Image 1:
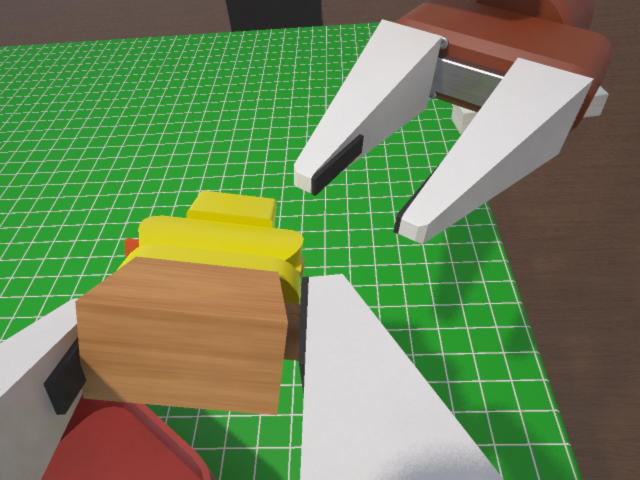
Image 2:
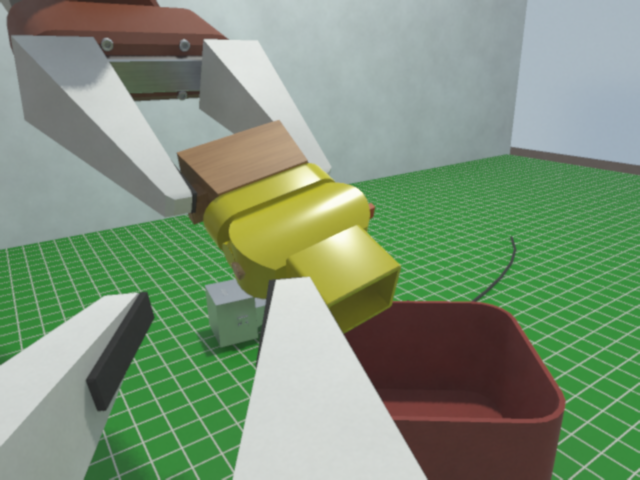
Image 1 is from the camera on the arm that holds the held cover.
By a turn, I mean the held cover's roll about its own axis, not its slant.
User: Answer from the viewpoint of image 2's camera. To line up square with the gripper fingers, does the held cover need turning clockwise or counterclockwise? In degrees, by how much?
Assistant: 12.8° clockwise
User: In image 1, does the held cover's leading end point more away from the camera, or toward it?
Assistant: Away
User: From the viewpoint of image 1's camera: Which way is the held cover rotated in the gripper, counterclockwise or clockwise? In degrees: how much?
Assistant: 12.8° clockwise
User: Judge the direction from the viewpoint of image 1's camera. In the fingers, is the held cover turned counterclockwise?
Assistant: No
